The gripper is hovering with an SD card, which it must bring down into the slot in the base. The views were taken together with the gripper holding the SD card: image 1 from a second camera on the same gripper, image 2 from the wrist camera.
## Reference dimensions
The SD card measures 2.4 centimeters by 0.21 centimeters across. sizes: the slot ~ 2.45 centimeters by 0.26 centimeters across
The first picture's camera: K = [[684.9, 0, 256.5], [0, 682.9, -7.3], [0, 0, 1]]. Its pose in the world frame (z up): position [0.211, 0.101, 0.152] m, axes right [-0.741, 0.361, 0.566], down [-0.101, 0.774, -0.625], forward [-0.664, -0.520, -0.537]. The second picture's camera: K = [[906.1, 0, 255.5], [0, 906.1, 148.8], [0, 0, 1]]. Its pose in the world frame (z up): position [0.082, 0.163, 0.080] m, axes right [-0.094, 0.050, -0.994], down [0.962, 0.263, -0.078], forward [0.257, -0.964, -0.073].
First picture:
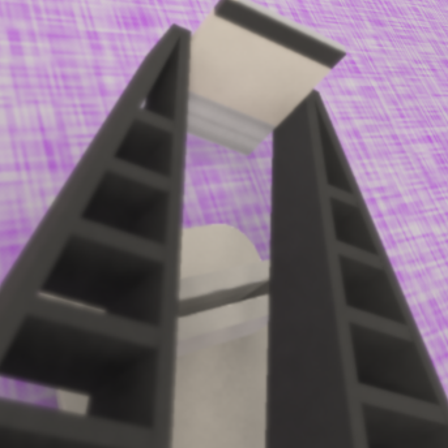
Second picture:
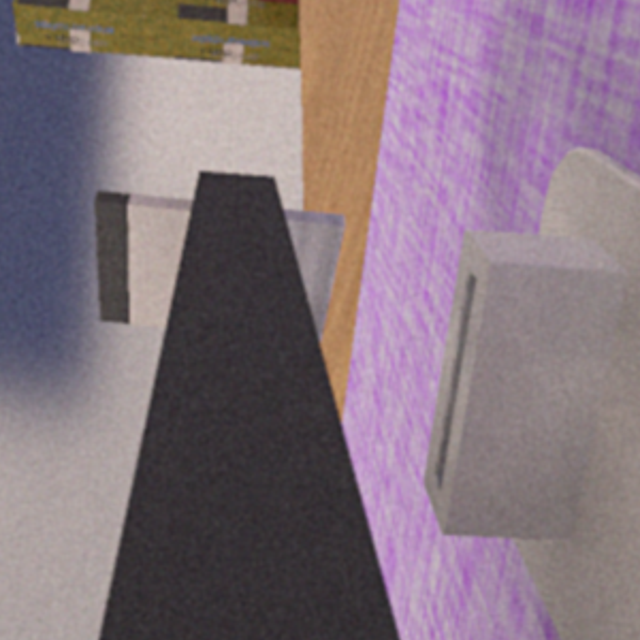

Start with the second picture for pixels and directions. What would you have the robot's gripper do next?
Swing the SD card's tail end 3 degrees closer to the camera, pivoting on its leading end. Roll it 26 degrees counterclockwise, as seen from its tail end. Shift the SD card 10.7 mm down in the image and 26.2 mm closer to the camera. Then push it straight in.

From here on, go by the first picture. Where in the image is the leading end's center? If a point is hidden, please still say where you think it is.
(194, 131)

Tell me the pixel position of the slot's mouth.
(224, 297)

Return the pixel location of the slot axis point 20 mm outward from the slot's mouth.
(291, 250)

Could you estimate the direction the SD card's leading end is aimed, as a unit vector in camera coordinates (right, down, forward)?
[-0.54, 0.68, 0.50]

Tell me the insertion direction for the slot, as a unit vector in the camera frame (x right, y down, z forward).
[-0.57, 0.62, 0.54]

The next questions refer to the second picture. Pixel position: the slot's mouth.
(454, 382)

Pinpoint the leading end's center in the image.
(332, 282)

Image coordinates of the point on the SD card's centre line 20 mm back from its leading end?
(186, 268)

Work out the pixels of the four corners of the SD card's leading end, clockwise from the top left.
(345, 214), (345, 226), (321, 343), (321, 331)

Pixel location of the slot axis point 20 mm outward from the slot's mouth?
(267, 370)

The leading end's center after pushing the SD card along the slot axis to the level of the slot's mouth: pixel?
(398, 287)

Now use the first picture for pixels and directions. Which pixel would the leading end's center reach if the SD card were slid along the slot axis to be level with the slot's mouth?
(170, 155)

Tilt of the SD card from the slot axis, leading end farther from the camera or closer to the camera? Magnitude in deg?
2 degrees closer
